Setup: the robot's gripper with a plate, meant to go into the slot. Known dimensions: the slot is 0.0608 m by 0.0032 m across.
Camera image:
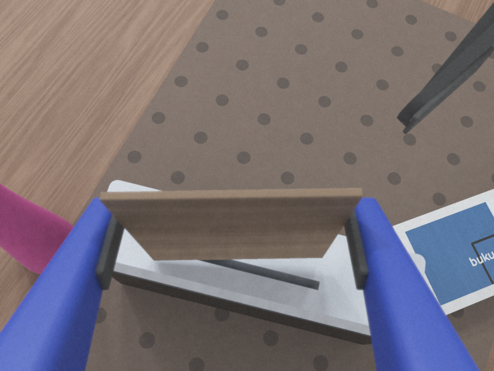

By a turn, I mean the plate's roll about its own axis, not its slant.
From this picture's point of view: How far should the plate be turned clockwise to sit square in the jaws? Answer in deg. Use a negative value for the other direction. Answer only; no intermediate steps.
1
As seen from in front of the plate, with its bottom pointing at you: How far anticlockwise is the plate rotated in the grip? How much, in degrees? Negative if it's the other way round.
-1
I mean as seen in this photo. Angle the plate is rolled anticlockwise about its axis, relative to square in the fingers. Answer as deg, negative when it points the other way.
1
